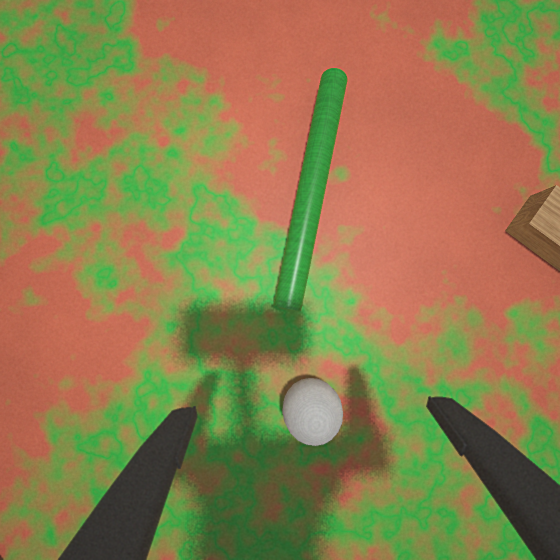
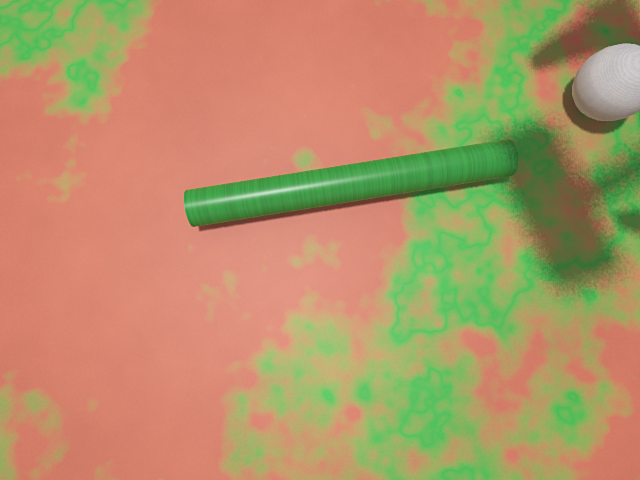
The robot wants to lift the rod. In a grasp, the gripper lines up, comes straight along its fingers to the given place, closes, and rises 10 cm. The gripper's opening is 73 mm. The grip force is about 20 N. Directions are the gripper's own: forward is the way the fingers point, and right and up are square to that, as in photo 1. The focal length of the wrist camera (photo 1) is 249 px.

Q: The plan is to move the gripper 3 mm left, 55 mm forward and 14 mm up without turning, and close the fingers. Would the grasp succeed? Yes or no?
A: No

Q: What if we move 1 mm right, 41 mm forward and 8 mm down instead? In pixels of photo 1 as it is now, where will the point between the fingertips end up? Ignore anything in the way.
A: (302, 347)

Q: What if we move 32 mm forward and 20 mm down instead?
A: (301, 381)

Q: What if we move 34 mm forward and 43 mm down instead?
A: (301, 415)

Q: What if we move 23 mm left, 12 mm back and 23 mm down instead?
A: (241, 498)

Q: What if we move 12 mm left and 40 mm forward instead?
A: (273, 336)

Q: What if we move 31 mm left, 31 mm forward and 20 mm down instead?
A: (234, 385)
